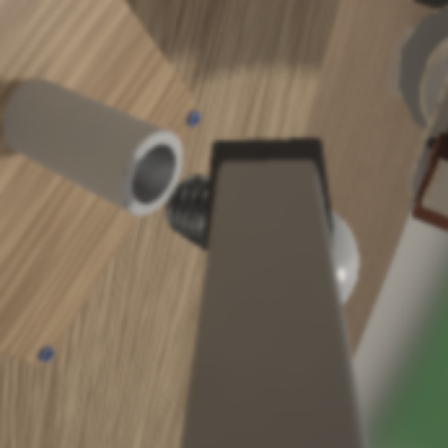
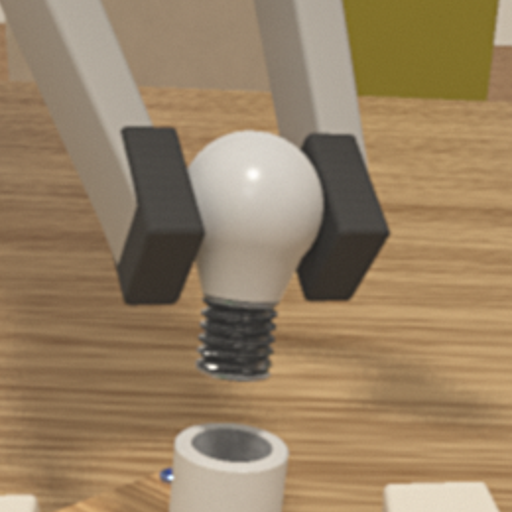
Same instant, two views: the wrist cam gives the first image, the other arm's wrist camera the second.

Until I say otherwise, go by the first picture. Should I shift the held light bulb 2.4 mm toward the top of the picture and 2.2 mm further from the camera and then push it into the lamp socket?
Not yet. Tilt the held light bulb's rear end 3.8° toward the top of the picture and 8.4° further from the camera, pivoting on its leading end. Then make that move, and guide it straight in.
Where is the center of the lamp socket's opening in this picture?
(154, 174)
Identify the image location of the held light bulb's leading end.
(188, 202)
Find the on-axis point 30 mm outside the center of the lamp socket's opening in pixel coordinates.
(265, 225)
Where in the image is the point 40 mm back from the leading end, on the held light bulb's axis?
(336, 287)
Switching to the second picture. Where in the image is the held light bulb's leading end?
(232, 373)
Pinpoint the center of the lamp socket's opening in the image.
(232, 445)
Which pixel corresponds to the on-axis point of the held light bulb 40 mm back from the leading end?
(257, 142)
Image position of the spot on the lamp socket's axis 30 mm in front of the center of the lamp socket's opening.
(248, 283)
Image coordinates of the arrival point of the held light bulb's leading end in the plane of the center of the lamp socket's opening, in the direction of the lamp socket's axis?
(226, 437)
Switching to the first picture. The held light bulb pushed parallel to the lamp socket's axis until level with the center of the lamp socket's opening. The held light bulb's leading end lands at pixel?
(145, 181)
